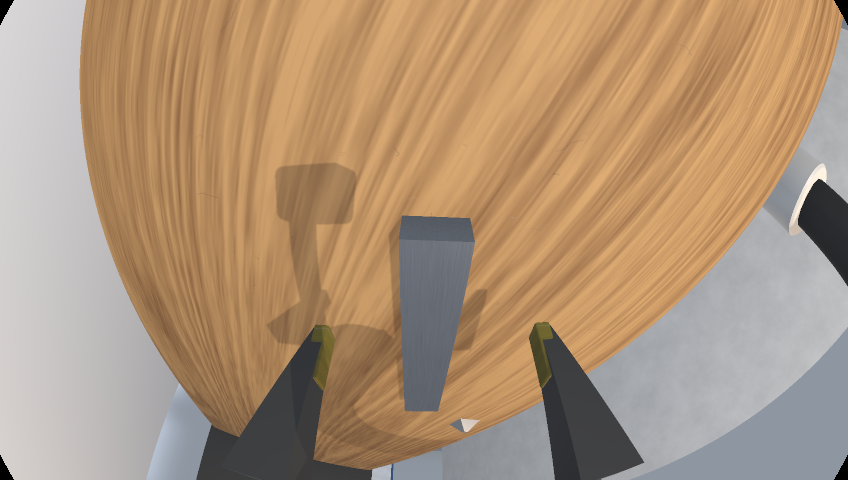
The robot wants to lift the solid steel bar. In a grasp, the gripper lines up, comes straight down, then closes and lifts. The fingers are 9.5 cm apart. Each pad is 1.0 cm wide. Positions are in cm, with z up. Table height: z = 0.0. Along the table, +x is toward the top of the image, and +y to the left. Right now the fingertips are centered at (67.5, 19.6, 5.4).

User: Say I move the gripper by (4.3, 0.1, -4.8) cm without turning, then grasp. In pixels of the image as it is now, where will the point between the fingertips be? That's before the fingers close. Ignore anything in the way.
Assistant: (429, 199)

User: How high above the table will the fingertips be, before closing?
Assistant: 0.6 cm

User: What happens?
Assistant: The fingers miss it, and close on air.
